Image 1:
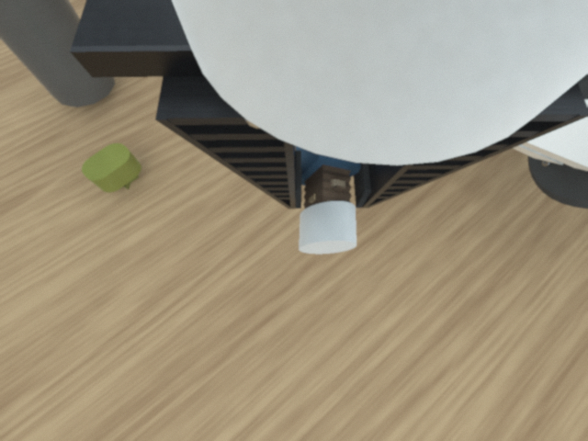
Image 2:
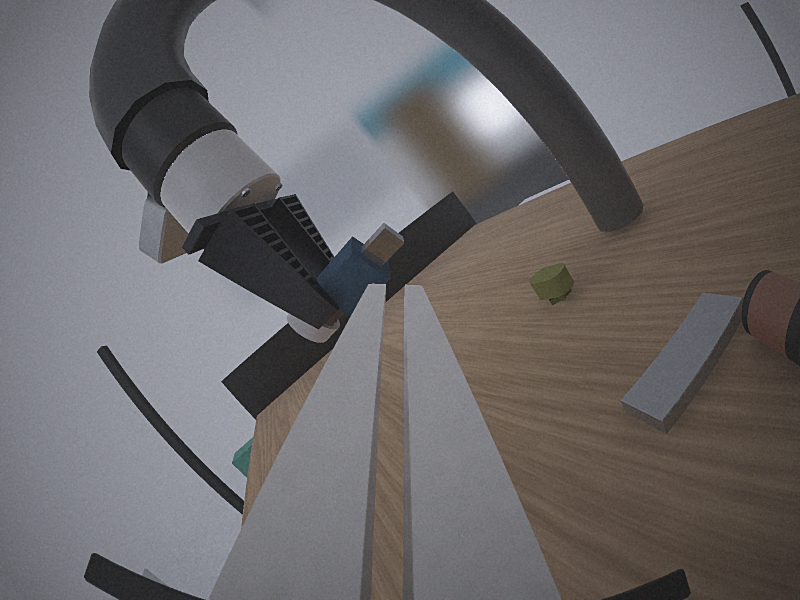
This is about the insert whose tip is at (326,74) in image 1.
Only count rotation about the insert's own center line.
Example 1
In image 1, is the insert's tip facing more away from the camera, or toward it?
away
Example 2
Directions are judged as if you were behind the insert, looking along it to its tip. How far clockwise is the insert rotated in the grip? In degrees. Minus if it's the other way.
22
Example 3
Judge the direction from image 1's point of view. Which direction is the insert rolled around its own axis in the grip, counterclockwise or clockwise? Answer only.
clockwise
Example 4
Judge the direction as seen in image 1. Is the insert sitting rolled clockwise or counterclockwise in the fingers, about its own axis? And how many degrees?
clockwise, 22°
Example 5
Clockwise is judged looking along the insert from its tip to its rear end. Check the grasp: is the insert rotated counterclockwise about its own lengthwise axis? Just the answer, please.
yes
